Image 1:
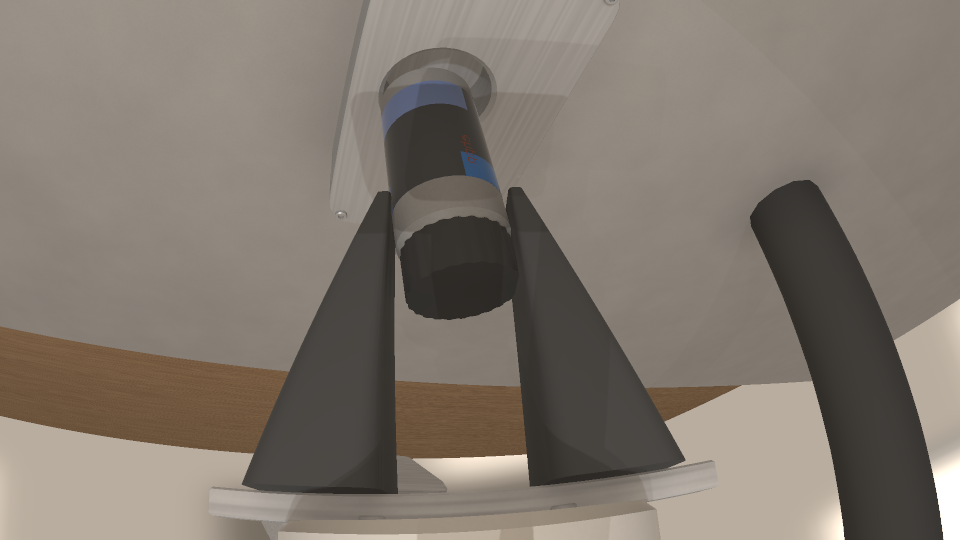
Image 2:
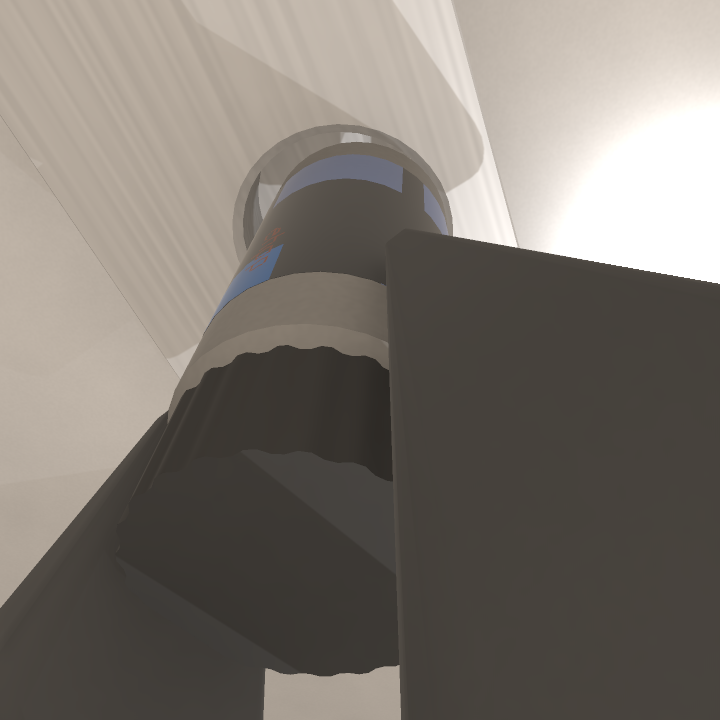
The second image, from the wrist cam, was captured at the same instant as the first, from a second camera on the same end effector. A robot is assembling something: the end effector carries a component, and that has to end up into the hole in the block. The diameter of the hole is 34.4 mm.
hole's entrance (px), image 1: [438, 97]
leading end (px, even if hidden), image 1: [425, 100]
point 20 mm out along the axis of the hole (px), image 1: [444, 139]
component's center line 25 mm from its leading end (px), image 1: [436, 156]
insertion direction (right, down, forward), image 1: [-0.14, -0.84, 0.52]
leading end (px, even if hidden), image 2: [359, 225]
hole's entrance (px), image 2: [342, 238]
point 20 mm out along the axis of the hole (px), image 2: [337, 294]
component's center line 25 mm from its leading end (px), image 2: [346, 299]
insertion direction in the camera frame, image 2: [0.02, -0.56, 0.83]
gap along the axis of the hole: 0.9 mm
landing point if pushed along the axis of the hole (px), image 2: [359, 224]
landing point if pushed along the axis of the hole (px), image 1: [425, 98]

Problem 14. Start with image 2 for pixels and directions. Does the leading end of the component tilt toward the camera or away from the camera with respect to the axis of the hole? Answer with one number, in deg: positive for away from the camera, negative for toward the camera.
-1

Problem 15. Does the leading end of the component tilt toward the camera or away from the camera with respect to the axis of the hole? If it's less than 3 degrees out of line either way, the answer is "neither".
neither

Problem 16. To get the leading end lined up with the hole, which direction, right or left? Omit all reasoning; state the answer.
left

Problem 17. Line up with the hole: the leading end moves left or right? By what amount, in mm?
2.7 mm left

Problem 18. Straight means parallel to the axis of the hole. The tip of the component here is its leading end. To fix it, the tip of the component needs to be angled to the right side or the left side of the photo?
It needs to be angled to the left side.

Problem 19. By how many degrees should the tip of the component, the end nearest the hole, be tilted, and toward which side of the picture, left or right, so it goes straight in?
3° to the left

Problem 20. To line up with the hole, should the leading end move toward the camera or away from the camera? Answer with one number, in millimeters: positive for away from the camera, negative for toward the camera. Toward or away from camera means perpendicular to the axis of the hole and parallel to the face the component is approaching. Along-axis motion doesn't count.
2.9

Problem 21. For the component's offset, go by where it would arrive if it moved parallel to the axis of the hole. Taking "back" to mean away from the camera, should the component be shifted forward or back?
back

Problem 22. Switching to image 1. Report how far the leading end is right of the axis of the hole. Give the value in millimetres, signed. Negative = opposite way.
-4.0

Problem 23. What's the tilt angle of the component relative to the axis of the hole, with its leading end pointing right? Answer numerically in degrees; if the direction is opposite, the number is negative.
-3

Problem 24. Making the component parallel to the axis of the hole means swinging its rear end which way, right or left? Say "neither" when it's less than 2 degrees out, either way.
left
